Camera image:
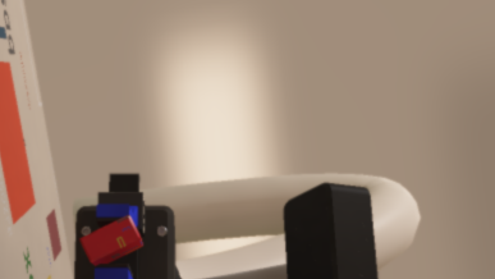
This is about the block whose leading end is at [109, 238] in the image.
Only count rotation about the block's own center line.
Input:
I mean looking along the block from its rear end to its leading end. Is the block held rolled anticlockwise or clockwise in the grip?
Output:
Clockwise
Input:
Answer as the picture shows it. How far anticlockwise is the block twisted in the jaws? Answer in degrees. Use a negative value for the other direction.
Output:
+26.6
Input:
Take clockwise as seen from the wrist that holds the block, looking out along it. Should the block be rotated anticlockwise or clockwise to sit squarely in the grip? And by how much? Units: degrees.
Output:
26.6° anticlockwise
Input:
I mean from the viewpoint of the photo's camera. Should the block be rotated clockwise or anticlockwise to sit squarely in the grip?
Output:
Clockwise
